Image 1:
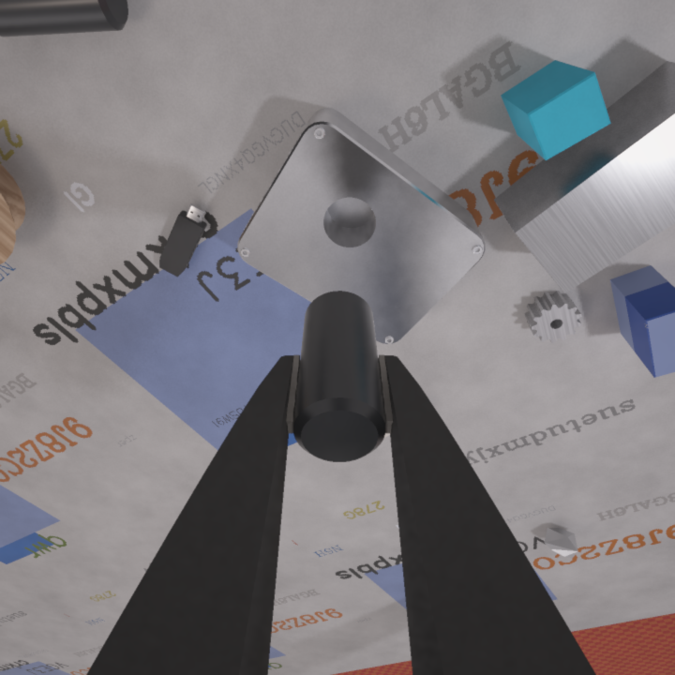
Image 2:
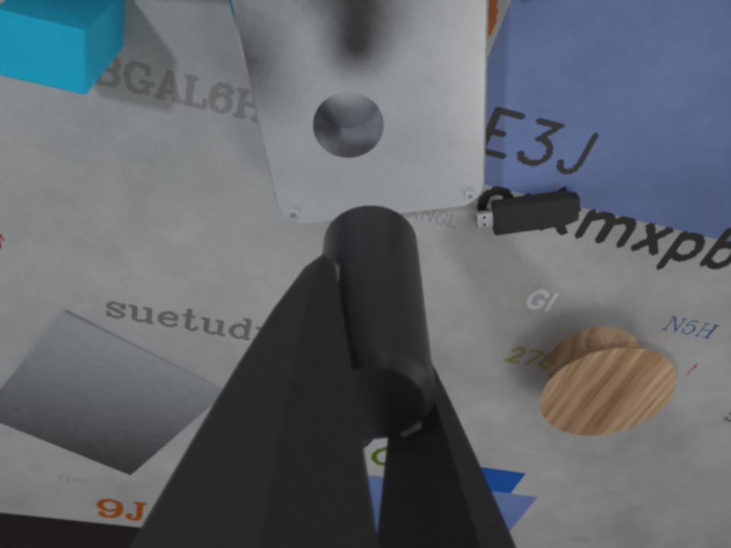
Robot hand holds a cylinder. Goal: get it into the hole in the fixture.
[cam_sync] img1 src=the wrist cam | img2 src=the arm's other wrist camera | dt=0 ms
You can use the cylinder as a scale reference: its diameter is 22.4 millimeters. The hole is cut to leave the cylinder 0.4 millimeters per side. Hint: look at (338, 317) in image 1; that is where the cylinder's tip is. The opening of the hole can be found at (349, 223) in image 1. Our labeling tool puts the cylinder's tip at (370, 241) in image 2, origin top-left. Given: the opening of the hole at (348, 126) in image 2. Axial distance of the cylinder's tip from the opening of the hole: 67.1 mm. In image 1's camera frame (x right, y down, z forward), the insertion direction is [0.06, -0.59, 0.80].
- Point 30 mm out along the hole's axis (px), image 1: (346, 253)
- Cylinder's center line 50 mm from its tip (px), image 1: (339, 433)
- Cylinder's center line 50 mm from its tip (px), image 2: (371, 400)
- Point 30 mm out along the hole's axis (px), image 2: (349, 172)
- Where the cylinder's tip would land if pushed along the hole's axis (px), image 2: (361, 119)
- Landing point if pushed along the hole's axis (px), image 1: (347, 233)
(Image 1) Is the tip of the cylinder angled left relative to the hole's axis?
Yes
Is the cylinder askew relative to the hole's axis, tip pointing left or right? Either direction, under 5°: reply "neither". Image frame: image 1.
neither
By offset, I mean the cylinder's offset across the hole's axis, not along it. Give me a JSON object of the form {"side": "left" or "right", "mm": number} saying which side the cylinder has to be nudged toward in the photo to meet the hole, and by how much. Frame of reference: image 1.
{"side": "right", "mm": 0.7}
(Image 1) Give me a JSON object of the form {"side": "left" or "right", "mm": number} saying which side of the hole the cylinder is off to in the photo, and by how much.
{"side": "left", "mm": 0.7}
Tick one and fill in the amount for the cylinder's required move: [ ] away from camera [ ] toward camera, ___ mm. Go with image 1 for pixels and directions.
Toward camera, 4.8 mm
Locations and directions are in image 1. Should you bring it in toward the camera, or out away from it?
In toward the camera
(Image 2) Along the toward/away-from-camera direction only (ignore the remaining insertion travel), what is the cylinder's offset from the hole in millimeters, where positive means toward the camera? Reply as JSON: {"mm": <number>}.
{"mm": 2.2}
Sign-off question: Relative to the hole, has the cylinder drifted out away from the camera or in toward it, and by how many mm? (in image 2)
In toward the camera, 2.2 mm
